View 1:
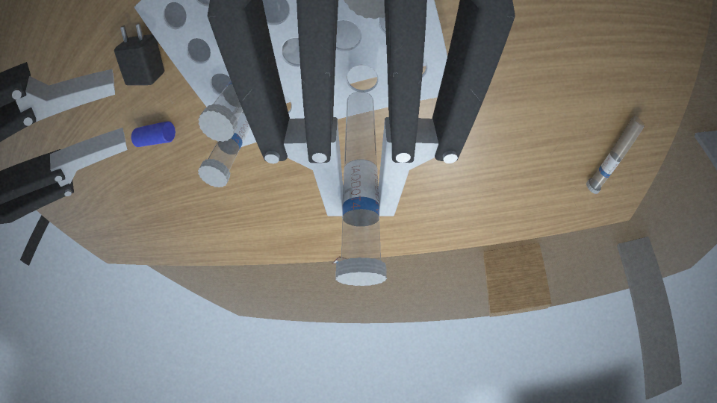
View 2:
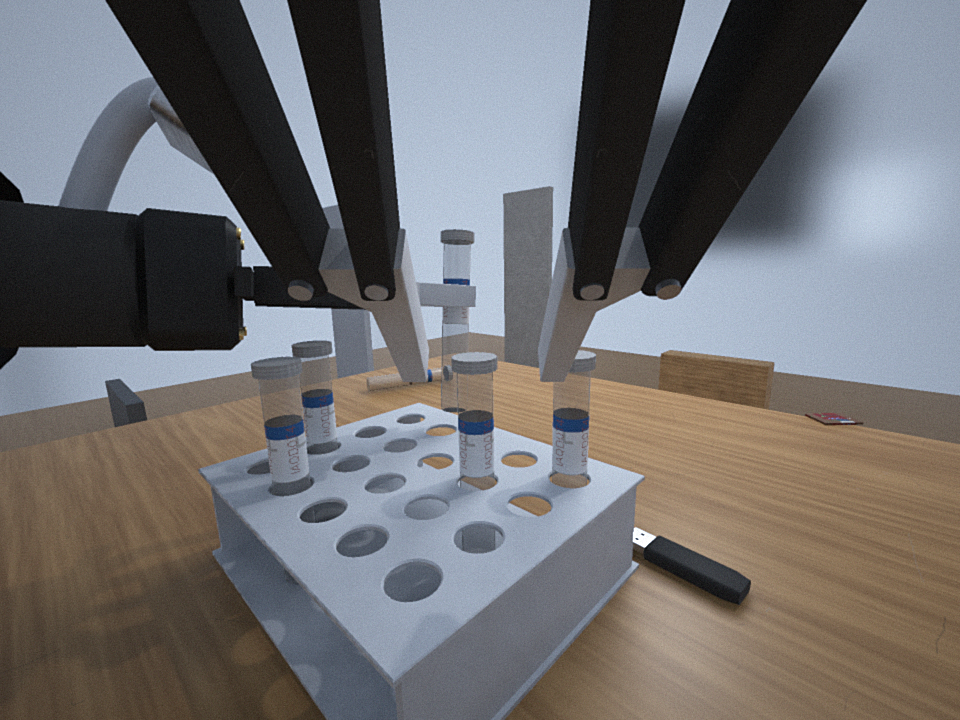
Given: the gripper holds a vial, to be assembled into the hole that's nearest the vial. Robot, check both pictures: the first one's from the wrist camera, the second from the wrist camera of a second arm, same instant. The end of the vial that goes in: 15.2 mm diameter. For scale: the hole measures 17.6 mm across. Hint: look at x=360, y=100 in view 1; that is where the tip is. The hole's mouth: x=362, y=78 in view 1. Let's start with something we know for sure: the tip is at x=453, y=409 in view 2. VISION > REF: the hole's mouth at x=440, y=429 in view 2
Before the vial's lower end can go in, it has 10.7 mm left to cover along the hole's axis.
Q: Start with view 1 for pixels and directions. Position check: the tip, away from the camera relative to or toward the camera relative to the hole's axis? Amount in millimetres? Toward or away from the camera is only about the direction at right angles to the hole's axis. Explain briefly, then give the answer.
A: View 1: tip at x=360, y=100, hole at x=362, y=78
View 2: tip at x=453, y=409, hole at x=440, y=429
Let g be the gap along the axis, d the offset away from view 1's camera, and s the offset to the right in view 1
s ≈ 1.0 mm
In view 1 it looks 12.6 mm out along the axis: 0.49 g + 0.87 d - 0.01 s = 12.6
In view 2 it looks 11.0 mm out along the axis: 0.93 g + 0.08 d + 0.36 s = 11.0
Solving: g = 10.7 mm, d = 8.5 mm
So: Away, 8.5 mm

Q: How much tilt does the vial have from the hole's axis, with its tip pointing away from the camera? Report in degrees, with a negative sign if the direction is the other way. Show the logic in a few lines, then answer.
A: If it were straight, the vial would be seen about 34° from end-on
It's seen about 39° from end-on
Its tail end leans 39 - 34 = 5° away from the camera, so its tip points toward the camera
So: -5

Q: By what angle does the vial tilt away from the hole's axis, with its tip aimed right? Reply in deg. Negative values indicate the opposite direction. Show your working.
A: Tip at x=360, y=100
50 mm back along its center line: x=360, y=170
If it were straight, that would be at x=350, y=163
The difference has a component of 11.1 px right
At about 2.23 px/mm, that's 11.1 / 2.23 = 5.0 mm
Its tail end leans asin(5.0 / 50) = 6° that way, so its tip points left
So: -6

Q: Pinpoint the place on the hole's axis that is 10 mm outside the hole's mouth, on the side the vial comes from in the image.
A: x=360, y=87

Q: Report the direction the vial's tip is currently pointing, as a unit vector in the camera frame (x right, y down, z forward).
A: [0.00, -0.86, 0.52]

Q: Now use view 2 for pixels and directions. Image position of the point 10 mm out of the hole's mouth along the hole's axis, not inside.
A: x=440, y=413

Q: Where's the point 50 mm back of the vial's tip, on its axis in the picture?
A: x=455, y=323

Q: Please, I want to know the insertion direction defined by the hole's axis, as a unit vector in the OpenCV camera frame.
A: [0.02, 0.98, 0.22]

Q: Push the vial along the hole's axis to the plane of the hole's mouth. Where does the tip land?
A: x=454, y=427

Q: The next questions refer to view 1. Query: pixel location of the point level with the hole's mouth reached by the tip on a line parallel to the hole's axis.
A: x=361, y=91

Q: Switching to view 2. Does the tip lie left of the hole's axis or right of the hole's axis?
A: Right

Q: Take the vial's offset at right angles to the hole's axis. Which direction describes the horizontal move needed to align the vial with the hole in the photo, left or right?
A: Left
